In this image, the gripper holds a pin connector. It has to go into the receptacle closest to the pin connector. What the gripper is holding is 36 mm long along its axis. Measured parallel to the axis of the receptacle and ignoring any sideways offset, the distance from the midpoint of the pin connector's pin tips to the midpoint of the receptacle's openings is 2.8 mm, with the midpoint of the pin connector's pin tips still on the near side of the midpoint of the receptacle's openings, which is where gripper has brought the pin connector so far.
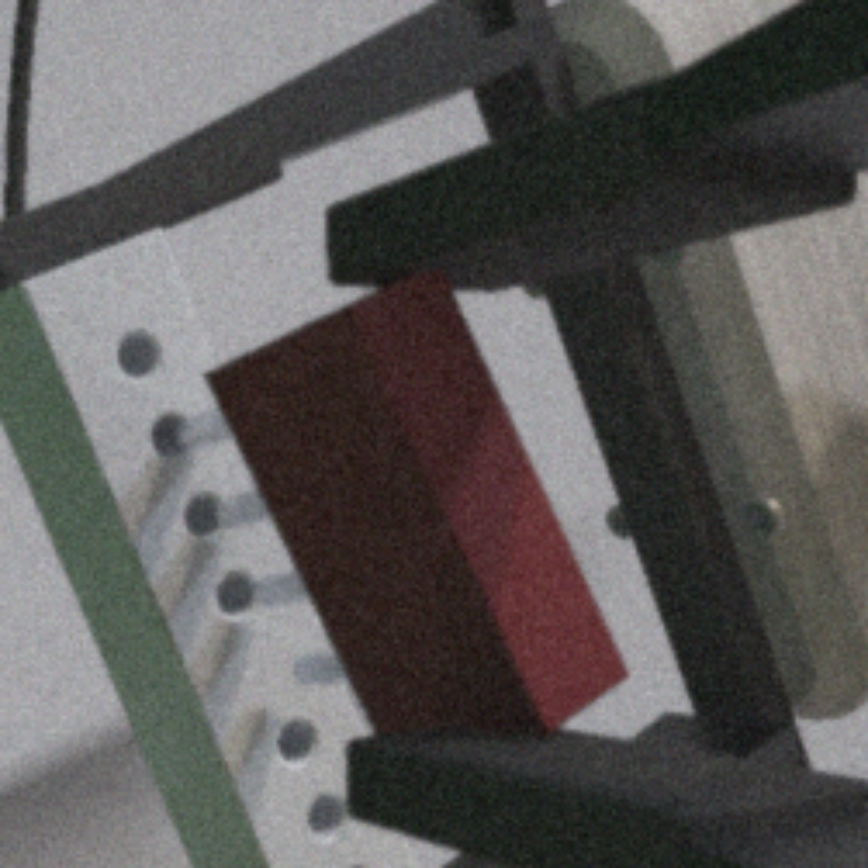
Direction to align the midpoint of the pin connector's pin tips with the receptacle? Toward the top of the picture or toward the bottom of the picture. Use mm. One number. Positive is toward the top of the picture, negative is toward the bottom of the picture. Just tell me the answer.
7.0
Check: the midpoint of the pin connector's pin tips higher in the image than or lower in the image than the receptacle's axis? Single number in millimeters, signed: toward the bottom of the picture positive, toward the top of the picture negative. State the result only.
7.0
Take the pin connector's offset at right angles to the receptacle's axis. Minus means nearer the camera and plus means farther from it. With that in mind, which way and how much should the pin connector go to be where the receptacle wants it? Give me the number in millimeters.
-4.6 mm
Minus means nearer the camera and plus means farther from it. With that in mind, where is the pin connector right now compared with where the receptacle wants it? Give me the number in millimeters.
+4.6 mm
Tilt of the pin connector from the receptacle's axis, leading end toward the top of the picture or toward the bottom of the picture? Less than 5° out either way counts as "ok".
Down
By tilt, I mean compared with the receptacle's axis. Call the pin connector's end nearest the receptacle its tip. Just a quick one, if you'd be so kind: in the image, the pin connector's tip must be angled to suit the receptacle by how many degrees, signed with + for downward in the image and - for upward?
-6°
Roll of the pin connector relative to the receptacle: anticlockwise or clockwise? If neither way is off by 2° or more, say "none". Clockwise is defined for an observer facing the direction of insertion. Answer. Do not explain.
none
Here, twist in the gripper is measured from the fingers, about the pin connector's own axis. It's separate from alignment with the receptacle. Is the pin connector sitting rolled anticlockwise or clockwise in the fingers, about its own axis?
Anticlockwise
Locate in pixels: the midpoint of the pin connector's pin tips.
(250, 552)
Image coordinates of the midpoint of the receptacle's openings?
(188, 477)
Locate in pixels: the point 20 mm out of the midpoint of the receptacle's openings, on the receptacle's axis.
(299, 467)
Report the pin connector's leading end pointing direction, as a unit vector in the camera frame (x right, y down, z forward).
[-0.43, 0.13, 0.89]
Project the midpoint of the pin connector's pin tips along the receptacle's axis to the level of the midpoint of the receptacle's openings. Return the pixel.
(236, 551)
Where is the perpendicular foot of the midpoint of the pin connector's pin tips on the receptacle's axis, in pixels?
(202, 476)
